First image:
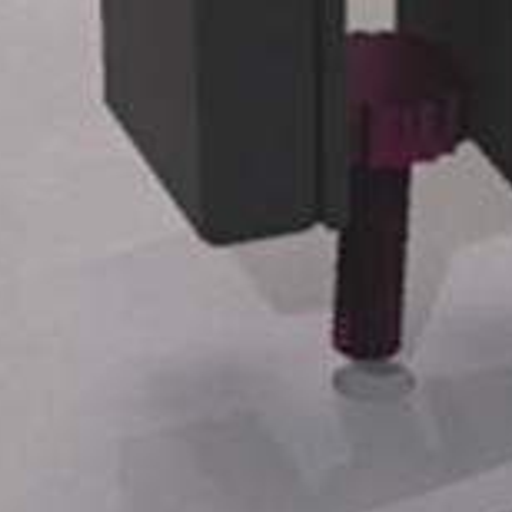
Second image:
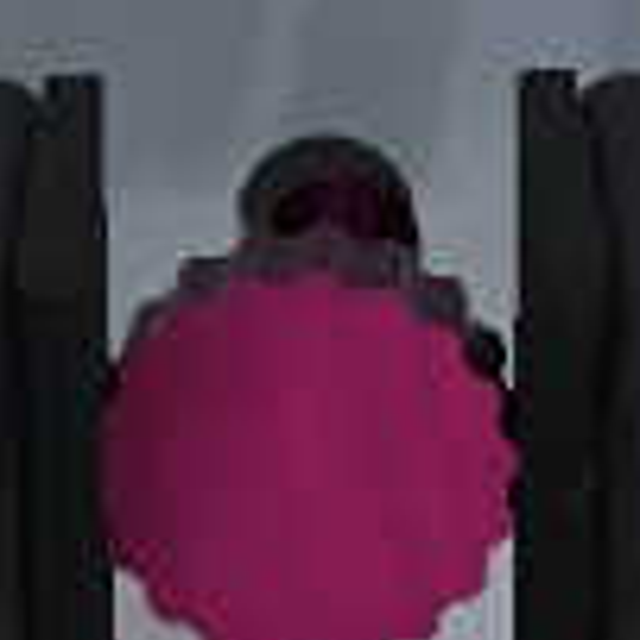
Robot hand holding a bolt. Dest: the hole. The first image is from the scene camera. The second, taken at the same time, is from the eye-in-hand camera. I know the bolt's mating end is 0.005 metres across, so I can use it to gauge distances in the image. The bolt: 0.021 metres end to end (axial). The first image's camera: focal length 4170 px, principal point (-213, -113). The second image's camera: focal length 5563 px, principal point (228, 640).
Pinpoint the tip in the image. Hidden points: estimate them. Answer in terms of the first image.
(366, 346)
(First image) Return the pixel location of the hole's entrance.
(373, 380)
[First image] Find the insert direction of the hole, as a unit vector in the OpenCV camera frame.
[0.07, 0.91, 0.41]
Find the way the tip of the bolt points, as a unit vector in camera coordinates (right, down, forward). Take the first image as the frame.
[0.01, 0.92, 0.40]
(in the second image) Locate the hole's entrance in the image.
(325, 220)
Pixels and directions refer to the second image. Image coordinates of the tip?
(344, 244)
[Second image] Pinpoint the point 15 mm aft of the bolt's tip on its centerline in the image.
(316, 401)
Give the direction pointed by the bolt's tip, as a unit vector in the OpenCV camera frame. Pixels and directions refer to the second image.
[0.07, -0.37, 0.93]
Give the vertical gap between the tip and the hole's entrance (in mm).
3.0 mm
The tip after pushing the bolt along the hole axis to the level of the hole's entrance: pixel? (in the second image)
(343, 216)
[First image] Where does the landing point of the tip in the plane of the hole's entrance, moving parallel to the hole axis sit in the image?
(366, 383)
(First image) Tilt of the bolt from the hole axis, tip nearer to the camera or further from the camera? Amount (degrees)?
nearer, 1 degree
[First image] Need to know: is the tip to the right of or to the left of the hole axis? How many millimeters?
left, 0.5 mm
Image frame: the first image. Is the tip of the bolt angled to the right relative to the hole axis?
no
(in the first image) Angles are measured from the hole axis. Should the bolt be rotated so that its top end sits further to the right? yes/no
no
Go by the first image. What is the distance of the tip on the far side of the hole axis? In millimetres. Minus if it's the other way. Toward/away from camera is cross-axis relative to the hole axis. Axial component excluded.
-0.3
